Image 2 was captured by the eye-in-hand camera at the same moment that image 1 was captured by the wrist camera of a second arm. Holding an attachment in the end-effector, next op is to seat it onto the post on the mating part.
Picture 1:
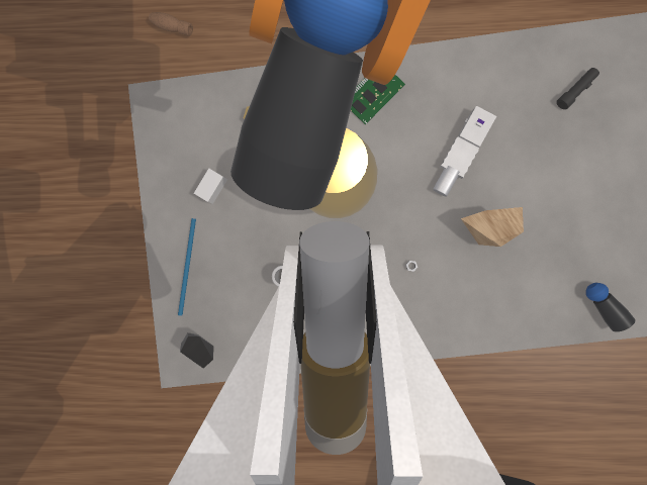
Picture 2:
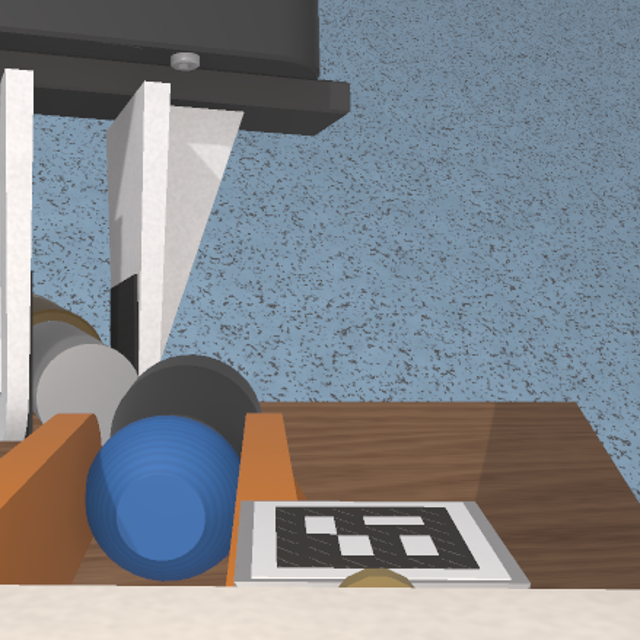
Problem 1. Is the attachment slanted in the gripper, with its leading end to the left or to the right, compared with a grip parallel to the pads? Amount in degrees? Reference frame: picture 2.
0.0°

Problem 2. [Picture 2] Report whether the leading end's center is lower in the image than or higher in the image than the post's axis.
lower

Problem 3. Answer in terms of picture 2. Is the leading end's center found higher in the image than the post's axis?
no

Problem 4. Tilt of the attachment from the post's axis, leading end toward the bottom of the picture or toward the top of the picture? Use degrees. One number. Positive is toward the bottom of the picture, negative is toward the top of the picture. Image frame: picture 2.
-1.0

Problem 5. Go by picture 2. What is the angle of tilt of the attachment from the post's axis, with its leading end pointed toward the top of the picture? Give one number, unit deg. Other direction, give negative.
1.0

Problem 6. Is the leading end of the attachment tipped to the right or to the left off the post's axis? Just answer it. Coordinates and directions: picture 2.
right

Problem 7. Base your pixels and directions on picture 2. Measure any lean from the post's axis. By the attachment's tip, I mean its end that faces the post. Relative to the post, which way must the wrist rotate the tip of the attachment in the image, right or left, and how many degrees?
Left, 20.6 degrees
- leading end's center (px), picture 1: (277, 183)
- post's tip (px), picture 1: (334, 240)
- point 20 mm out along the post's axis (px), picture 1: (334, 164)
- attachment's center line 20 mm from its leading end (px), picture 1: (305, 97)
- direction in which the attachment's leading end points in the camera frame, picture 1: [-0.33, 0.78, 0.53]
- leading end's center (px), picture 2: (191, 424)
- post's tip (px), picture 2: (89, 396)
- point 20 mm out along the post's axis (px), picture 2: (116, 420)
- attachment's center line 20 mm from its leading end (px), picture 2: (180, 458)
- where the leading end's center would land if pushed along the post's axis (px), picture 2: (166, 407)
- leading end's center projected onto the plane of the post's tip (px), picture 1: (282, 236)
